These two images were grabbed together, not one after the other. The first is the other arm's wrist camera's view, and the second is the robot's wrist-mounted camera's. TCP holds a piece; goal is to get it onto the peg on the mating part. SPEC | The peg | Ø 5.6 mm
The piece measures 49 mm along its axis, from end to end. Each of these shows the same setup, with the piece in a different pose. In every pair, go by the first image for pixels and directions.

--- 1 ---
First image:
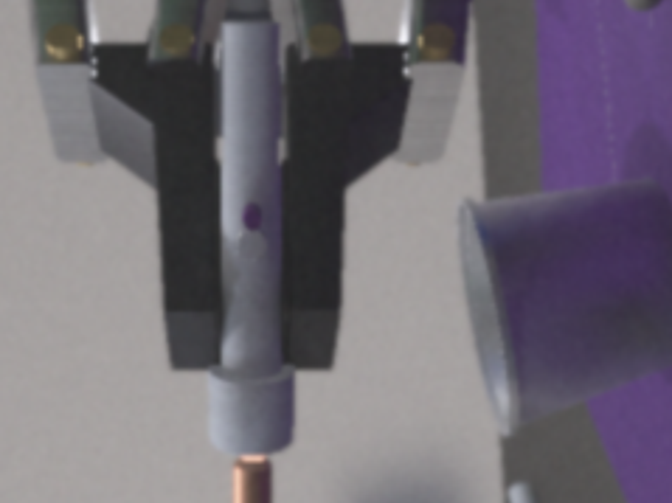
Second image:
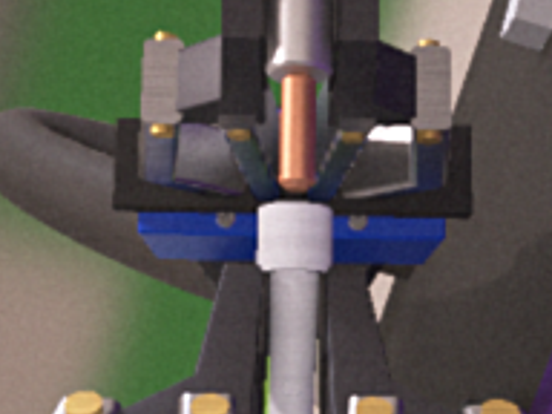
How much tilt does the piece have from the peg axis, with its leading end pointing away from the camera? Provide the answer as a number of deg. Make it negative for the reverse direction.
+3
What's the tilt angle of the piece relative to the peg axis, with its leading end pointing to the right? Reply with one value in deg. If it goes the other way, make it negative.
0
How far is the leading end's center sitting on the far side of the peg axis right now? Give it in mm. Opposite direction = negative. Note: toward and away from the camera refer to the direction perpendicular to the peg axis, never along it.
-1
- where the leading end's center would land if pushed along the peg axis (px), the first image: [252, 459]

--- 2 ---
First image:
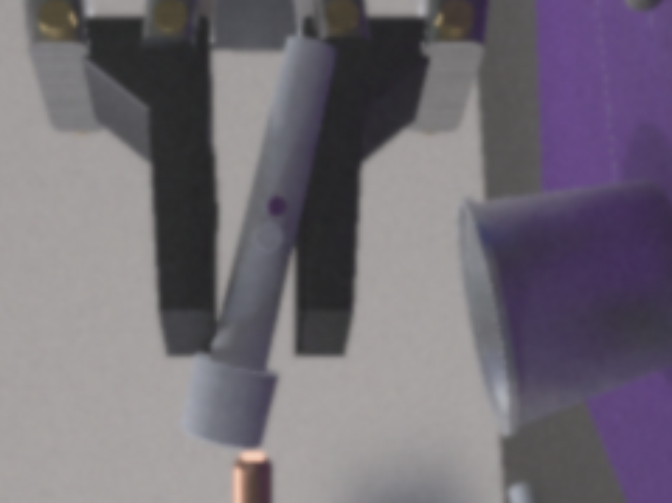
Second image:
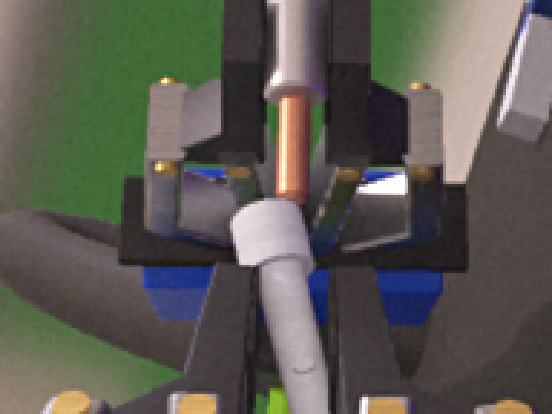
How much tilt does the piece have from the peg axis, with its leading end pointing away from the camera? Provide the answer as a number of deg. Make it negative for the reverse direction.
-11
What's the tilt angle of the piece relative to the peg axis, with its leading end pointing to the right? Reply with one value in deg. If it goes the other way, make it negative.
-14
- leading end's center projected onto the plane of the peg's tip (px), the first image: [221, 456]

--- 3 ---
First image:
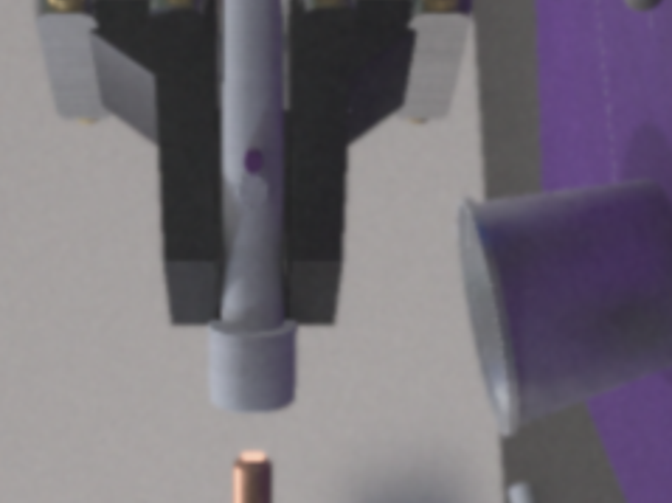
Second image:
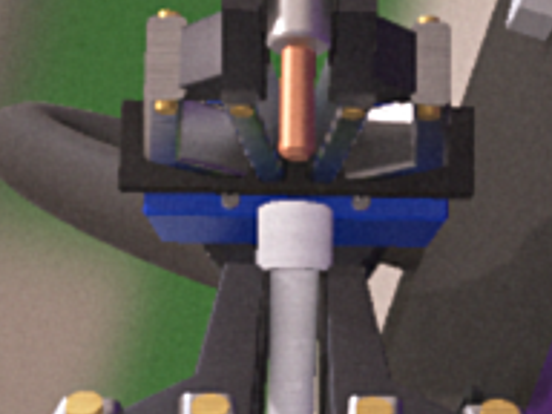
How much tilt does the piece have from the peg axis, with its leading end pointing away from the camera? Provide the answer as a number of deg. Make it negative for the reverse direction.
0
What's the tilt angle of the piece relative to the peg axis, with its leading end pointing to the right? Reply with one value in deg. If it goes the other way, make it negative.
0
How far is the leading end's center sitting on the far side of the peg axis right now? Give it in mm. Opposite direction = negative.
0
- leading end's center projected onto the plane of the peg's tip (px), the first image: [253, 456]

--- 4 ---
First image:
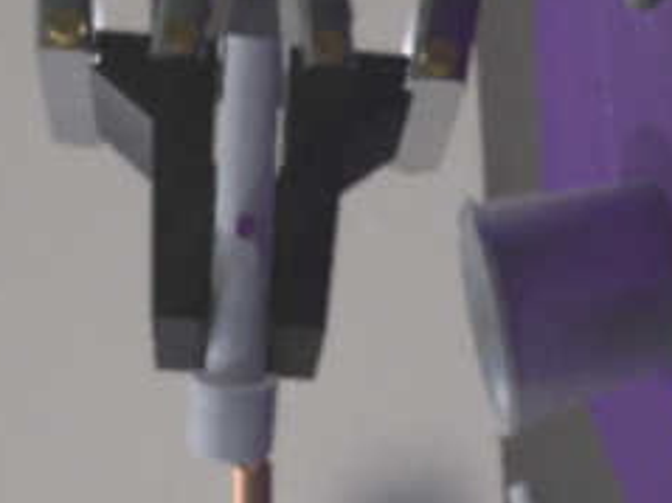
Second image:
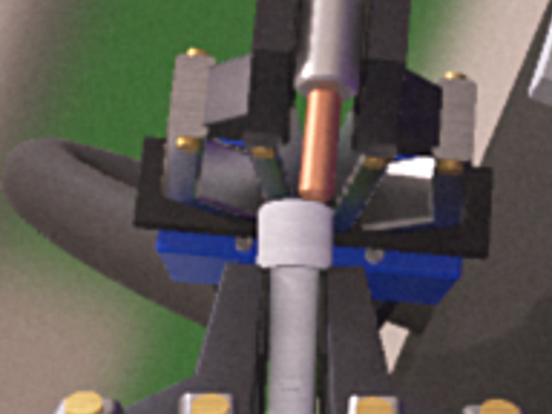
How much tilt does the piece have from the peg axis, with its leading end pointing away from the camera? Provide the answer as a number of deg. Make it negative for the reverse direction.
0
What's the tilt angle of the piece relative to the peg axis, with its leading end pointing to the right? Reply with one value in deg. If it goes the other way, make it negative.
-4
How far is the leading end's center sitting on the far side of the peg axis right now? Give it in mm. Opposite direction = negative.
-1
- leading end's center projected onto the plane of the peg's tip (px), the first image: [231, 458]
